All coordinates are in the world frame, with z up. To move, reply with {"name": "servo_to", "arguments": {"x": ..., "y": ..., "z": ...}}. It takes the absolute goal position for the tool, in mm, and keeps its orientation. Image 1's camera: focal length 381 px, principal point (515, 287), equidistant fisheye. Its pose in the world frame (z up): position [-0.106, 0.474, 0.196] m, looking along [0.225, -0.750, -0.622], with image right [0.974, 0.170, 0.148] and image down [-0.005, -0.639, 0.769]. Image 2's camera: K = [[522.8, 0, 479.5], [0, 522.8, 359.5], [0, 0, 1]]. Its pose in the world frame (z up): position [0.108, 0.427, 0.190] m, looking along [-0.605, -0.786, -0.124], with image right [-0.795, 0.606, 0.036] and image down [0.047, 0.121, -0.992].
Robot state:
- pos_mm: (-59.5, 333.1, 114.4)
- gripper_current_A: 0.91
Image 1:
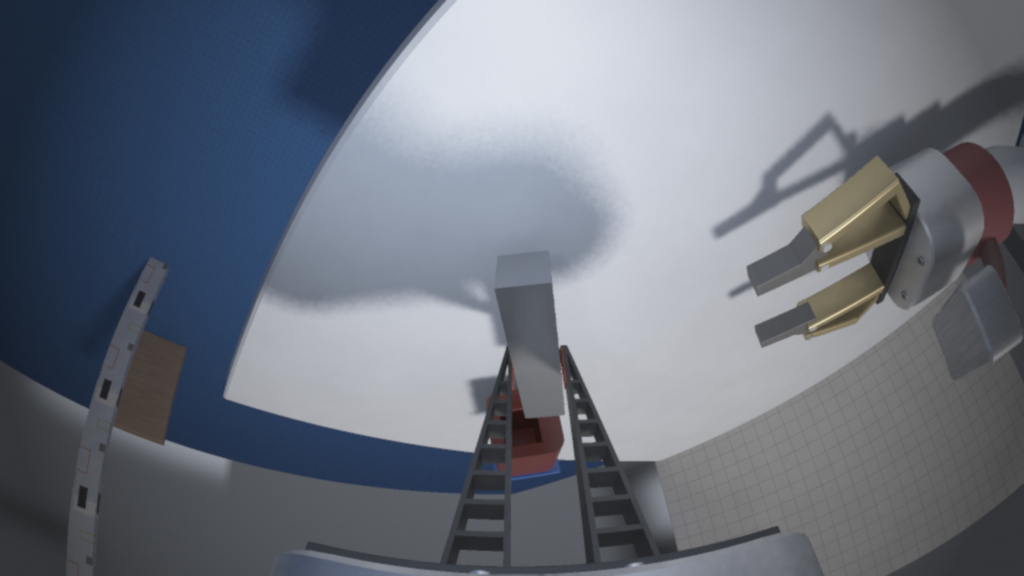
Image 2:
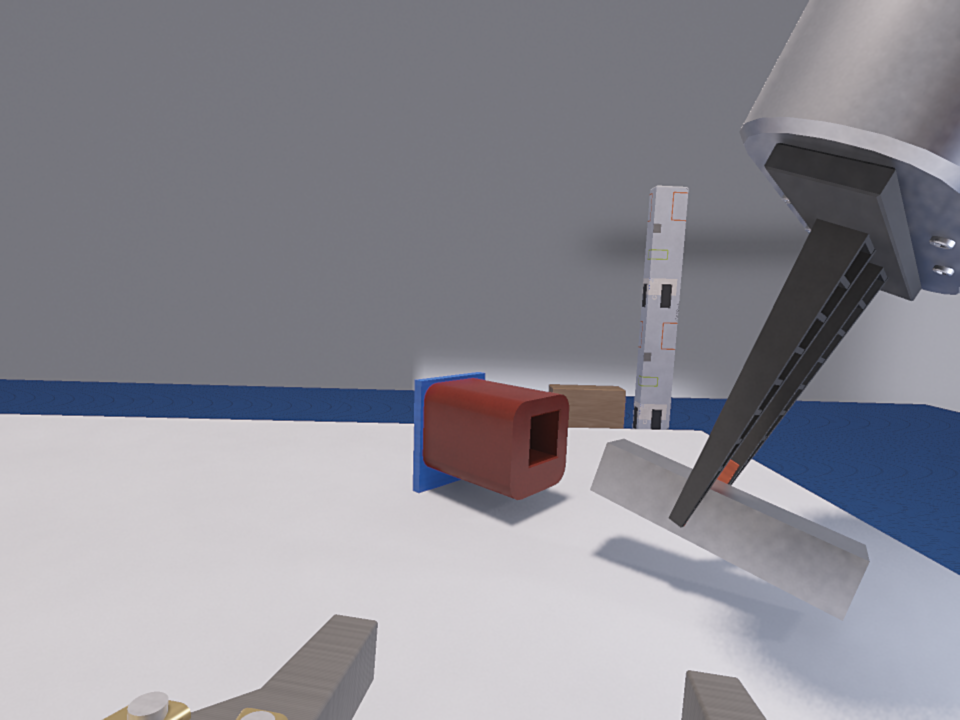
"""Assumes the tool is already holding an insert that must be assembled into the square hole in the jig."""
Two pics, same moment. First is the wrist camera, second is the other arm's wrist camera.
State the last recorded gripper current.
0.91 A
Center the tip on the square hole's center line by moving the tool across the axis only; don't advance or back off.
{"name": "servo_to", "arguments": {"x": -70.9, "y": 331.1, "z": 114.3}}
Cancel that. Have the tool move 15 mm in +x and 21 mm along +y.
{"name": "servo_to", "arguments": {"x": -44.5, "y": 354.1, "z": 114.4}}
